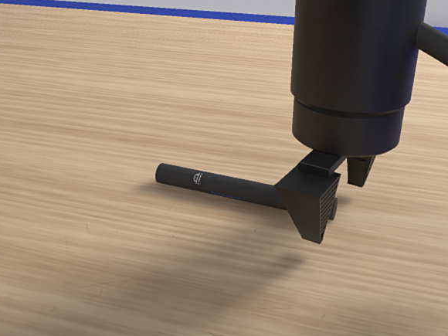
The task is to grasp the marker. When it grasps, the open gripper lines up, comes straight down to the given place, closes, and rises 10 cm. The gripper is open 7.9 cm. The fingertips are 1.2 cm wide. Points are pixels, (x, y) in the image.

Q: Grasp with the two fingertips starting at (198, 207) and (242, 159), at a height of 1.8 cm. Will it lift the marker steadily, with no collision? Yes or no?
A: No
